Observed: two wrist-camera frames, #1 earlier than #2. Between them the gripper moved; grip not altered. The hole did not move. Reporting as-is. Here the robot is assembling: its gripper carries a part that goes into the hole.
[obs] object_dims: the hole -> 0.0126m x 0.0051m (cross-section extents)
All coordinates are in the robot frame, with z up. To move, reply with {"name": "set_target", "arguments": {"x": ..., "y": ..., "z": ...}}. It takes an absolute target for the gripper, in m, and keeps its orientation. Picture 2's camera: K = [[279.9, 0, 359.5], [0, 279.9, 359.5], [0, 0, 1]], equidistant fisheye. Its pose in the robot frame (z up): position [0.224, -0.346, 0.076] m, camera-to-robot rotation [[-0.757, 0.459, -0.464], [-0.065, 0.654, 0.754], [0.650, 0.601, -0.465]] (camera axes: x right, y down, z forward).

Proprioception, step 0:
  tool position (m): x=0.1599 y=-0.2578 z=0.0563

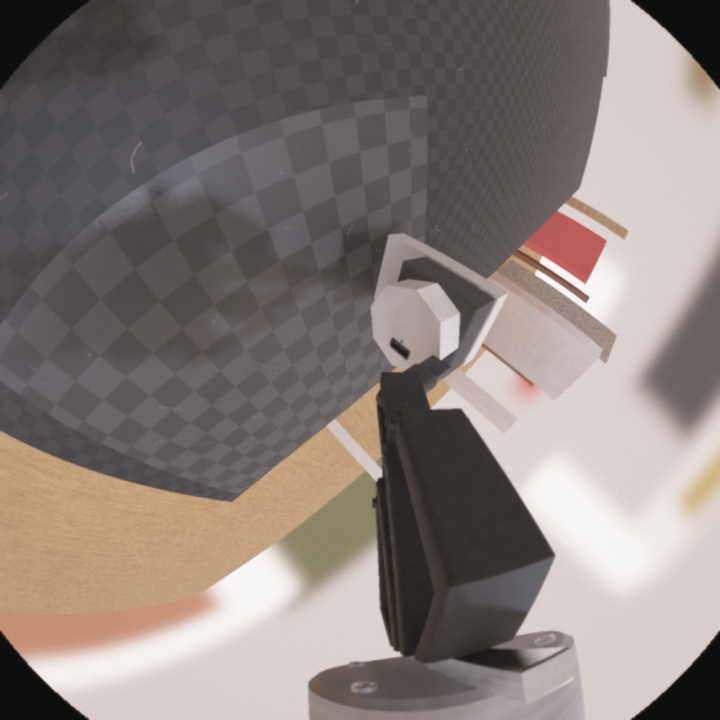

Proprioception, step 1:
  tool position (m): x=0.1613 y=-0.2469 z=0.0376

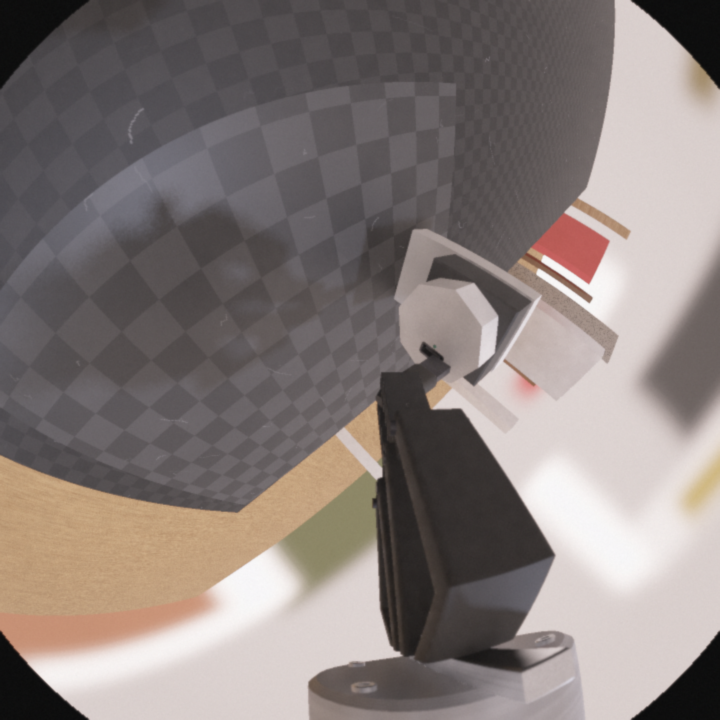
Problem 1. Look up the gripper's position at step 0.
x=0.1599 y=-0.2578 z=0.0563
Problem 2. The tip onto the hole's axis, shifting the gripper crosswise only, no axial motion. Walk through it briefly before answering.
Now at x=0.1613 y=-0.2469 z=0.0376
Move by x=0.0000 y=-0.0001 z=-0.0072
x: 0.1613 + 0.0000 = 0.1613
y: -0.2469 - 0.0001 = -0.2470
z: 0.0376 - 0.0072 = 0.0304
Answer: {"name": "set_target", "arguments": {"x": 0.1613, "y": -0.2470, "z": 0.0304}}
